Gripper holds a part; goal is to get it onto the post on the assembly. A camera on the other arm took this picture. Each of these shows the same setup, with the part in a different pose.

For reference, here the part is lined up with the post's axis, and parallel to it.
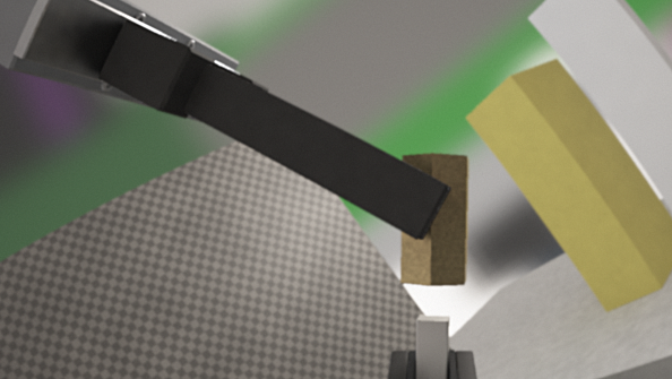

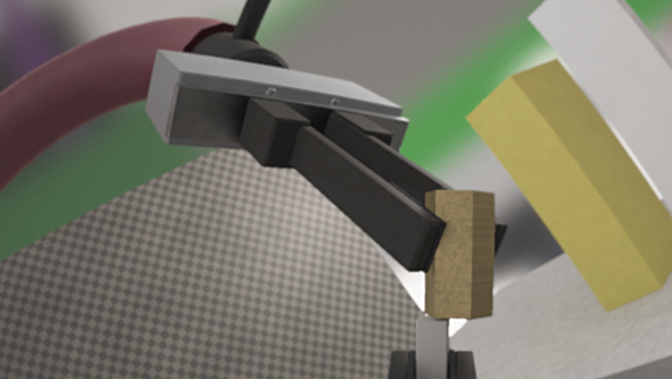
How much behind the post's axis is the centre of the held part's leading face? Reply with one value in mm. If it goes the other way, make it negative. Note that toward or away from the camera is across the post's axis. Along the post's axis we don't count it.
3.2
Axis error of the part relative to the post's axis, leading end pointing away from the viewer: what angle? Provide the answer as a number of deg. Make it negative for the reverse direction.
-2
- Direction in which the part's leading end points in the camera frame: [-0.01, 1.00, 0.08]

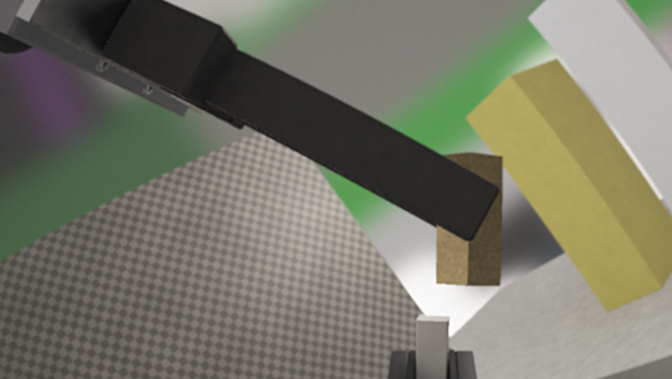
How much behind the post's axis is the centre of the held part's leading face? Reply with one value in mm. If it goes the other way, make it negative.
-1.8
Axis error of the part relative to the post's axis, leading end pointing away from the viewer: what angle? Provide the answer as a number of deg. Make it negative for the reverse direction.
-5
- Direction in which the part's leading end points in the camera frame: [-0.02, 1.00, 0.04]

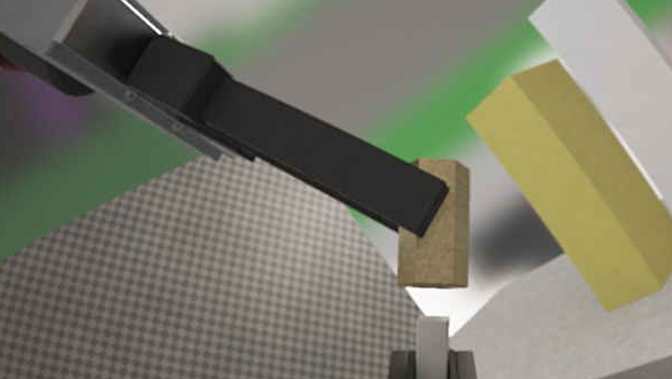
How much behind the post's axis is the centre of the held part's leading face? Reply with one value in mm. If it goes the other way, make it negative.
1.4
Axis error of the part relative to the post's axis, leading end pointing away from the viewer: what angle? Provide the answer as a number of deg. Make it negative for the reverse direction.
-12
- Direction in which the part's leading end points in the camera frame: [-0.03, 1.00, -0.09]

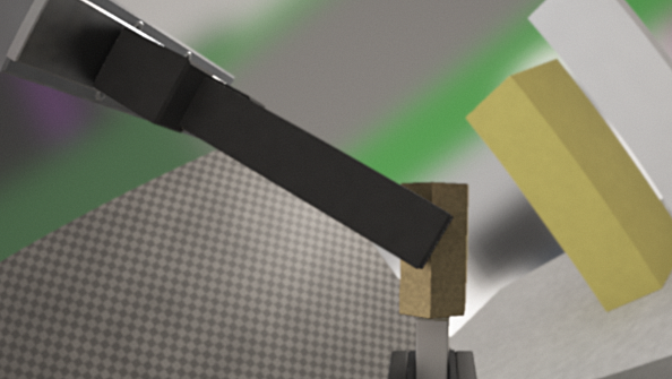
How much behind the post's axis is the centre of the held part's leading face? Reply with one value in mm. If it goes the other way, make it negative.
-4.0
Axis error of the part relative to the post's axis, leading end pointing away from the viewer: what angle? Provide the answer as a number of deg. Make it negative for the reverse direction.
0
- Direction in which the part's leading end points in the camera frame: [-0.02, 0.99, 0.11]

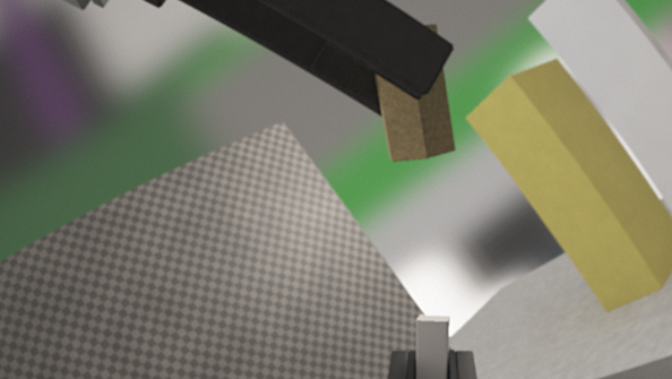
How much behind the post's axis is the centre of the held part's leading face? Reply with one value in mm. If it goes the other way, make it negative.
0.9
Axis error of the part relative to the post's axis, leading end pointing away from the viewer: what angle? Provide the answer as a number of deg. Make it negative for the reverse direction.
16
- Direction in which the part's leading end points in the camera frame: [0.15, 0.91, 0.38]
